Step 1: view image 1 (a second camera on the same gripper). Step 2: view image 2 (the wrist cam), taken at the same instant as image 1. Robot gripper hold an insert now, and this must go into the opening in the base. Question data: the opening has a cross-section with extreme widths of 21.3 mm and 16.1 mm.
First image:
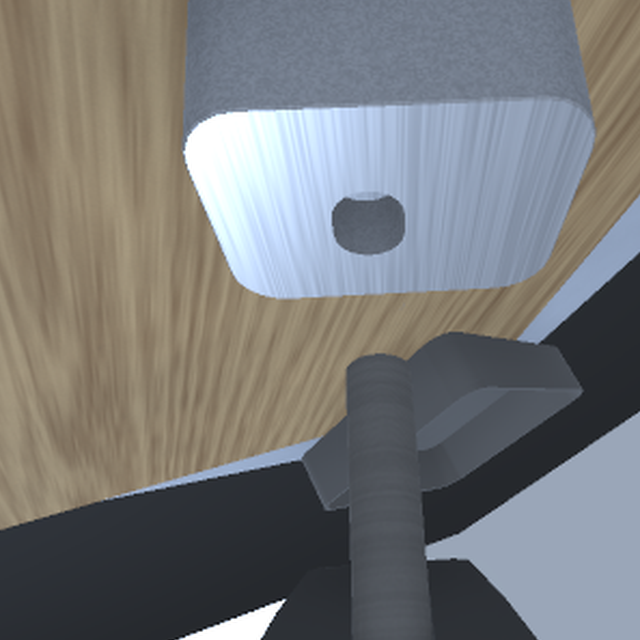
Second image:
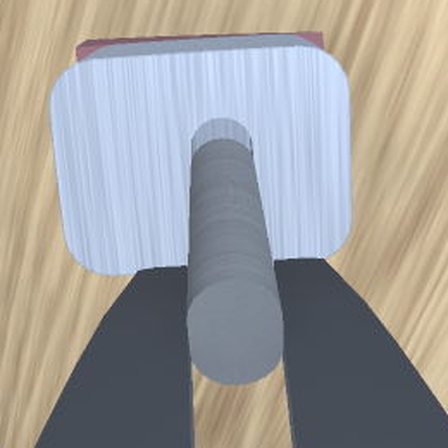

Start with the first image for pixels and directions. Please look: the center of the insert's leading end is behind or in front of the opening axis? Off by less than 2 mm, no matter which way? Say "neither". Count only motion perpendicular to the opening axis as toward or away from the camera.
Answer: Behind

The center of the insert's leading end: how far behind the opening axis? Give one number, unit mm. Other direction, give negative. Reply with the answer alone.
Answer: 4

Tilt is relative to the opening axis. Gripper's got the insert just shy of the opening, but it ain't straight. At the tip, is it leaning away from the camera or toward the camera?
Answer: Away
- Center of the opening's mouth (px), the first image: (368, 225)
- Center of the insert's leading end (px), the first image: (378, 379)
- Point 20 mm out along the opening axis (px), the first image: (373, 305)
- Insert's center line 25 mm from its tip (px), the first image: (384, 488)
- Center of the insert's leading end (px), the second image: (223, 179)
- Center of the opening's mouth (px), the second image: (222, 157)
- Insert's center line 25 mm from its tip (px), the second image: (227, 234)
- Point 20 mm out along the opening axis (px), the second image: (223, 177)
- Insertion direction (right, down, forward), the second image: [-0.05, -0.23, 0.97]
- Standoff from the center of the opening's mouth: 36 mm
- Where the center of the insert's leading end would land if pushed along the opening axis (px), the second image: (221, 143)
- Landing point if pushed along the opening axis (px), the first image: (369, 236)
